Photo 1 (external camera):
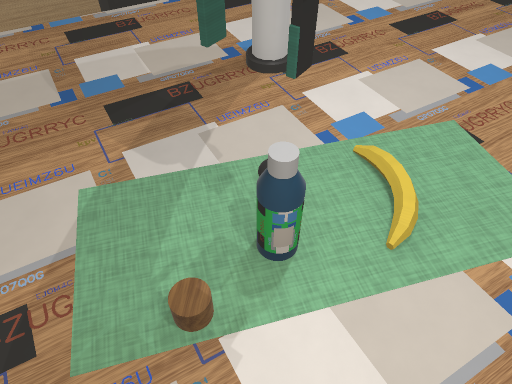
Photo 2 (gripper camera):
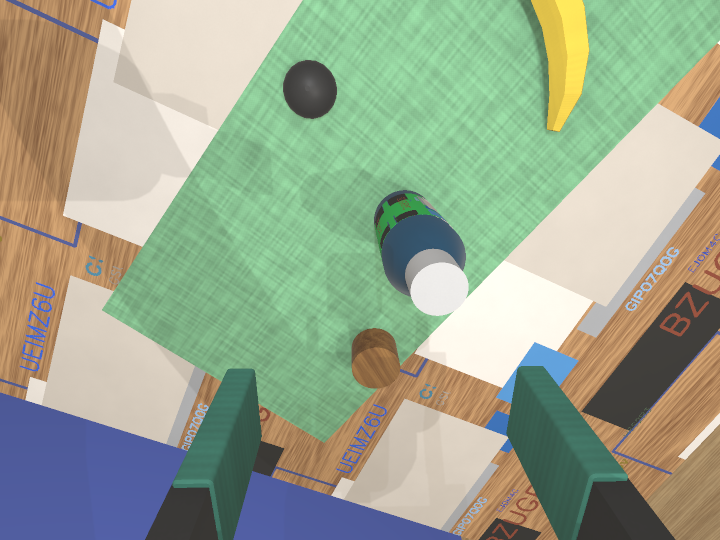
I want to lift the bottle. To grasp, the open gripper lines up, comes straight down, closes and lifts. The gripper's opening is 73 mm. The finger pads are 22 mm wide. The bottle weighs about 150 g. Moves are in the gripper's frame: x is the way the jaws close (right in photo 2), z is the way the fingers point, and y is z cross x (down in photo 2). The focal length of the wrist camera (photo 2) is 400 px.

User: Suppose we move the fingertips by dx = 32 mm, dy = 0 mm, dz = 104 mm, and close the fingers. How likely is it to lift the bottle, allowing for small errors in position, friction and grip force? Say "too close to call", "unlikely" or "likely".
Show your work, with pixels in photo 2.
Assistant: Open fingertips: (361, 272) and (497, 271)
Their height above the table: 116 mm
Way in: clear.
The fingers overlap it by 23 mm from their tips.
Width at the pads: 27 mm
Once gripped, the pads press on it head-on.
Weight: about 150 g
Center of mass: (414, 241), 0 mm horizontally from the middle of where it's gripped
The pads can hold that.
Answer: likely
